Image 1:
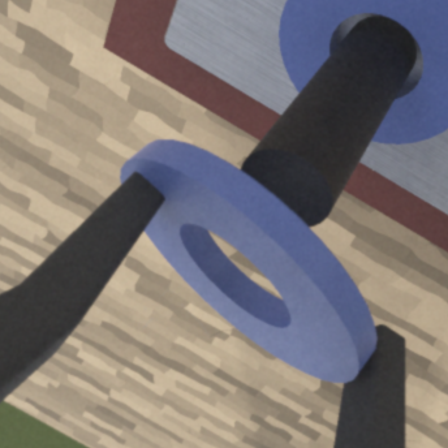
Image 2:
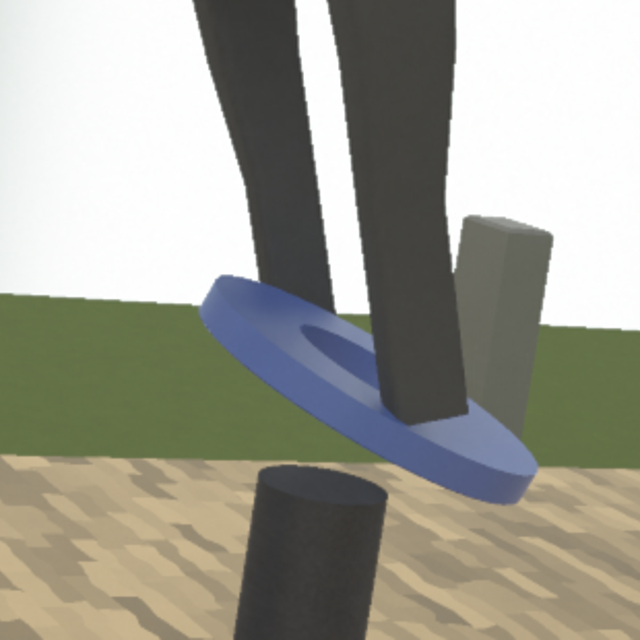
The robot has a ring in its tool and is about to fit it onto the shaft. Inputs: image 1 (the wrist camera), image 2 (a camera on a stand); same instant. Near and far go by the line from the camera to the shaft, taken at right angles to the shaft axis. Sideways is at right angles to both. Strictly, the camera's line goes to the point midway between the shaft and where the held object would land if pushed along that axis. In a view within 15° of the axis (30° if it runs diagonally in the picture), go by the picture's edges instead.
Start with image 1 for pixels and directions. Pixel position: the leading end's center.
(254, 254)

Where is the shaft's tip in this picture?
(285, 189)

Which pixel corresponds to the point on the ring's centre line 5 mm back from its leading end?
(234, 276)

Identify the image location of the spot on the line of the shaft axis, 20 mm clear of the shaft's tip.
(232, 267)

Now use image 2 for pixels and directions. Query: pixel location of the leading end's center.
(357, 400)

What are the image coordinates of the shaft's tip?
(322, 484)

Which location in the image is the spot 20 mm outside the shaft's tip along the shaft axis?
(343, 349)

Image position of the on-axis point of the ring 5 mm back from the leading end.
(375, 371)

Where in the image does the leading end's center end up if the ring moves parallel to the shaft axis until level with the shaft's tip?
(345, 481)

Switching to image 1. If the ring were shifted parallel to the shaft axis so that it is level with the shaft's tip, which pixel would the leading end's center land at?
(284, 209)

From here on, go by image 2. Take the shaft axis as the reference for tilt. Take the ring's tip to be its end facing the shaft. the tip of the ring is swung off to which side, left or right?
left

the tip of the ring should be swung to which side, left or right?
right

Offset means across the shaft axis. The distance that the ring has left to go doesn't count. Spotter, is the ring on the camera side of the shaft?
No
